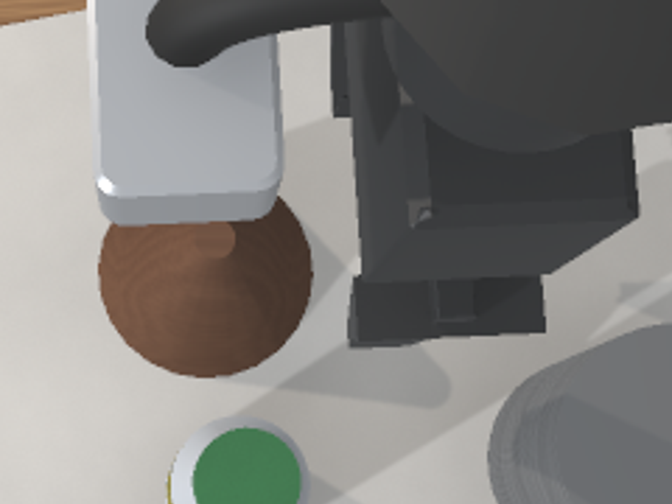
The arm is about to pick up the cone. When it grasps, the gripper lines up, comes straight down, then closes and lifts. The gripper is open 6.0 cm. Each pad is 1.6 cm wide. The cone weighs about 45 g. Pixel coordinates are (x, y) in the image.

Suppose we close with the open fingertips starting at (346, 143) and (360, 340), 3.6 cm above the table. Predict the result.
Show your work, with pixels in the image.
Way in: clear.
Between the pads: nothing. They close 2.0 cm to the side of it.
Answer: The fingers miss it, and close on air.
